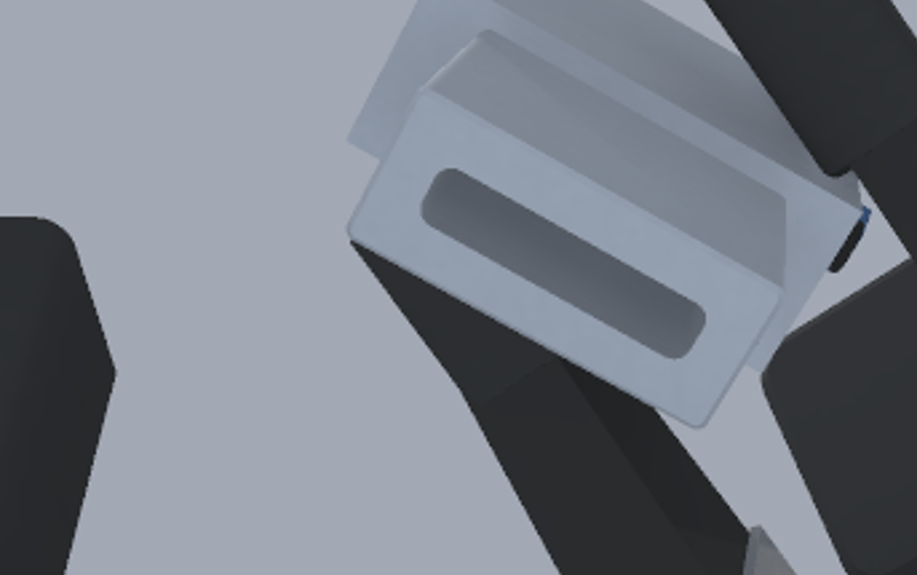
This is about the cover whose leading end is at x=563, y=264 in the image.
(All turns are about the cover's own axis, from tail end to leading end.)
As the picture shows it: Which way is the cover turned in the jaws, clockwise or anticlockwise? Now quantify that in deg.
Anticlockwise, 25 degrees
